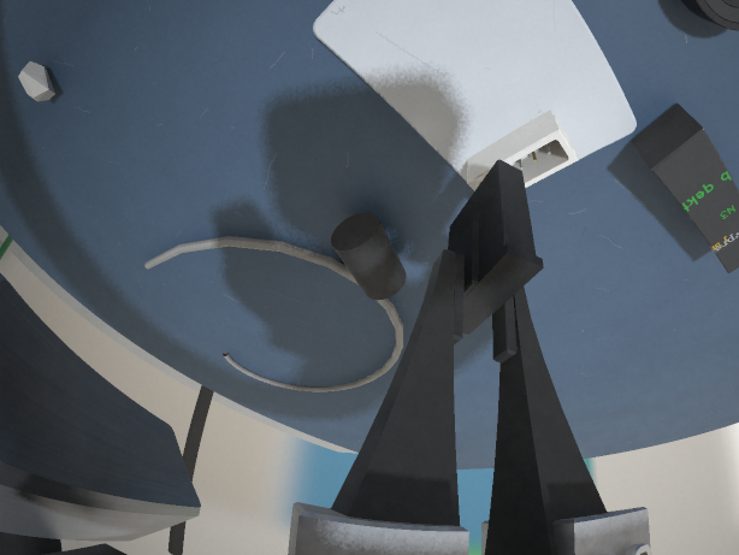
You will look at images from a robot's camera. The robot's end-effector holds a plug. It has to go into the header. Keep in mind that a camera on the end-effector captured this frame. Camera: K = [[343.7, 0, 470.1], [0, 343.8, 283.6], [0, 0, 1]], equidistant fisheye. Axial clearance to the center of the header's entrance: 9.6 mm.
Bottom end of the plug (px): (483, 200)
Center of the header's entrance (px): (522, 171)
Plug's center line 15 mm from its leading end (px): (484, 245)
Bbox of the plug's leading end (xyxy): [448, 157, 523, 236]
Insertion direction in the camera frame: [0.02, -0.79, 0.61]
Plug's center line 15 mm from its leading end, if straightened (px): (484, 245)
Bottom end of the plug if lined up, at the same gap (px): (526, 193)
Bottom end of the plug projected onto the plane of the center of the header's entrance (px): (483, 178)

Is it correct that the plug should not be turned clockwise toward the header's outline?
No

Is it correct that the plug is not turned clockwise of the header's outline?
Yes

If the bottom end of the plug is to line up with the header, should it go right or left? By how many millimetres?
Right, 10.3 mm

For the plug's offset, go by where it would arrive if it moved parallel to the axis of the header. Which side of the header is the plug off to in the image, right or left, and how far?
Left, 10.3 mm

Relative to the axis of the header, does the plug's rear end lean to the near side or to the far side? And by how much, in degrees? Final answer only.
0°

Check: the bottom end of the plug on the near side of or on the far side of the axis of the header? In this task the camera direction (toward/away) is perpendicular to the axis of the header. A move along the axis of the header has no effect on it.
Far side

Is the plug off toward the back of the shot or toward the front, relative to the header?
Toward the back
